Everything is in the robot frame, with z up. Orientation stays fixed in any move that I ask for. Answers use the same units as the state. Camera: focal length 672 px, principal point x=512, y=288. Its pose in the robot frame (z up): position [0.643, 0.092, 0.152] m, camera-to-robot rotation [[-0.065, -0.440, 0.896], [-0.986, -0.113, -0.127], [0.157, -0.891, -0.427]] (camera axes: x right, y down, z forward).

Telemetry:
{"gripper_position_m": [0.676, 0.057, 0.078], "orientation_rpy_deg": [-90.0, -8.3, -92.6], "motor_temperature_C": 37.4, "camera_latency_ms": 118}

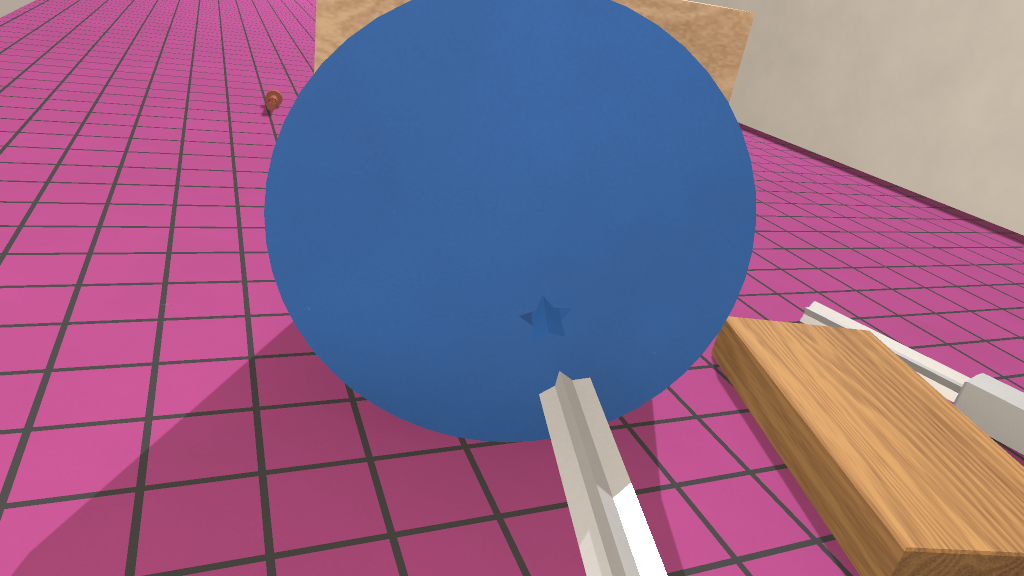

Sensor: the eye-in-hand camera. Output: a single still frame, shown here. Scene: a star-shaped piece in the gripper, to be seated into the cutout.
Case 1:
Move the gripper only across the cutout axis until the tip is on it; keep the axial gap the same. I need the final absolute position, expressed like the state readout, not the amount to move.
[0.676, 0.058, 0.074]

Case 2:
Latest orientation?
[-90.0, -8.3, -92.6]

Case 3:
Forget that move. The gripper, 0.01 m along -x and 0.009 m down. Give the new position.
[0.666, 0.057, 0.069]
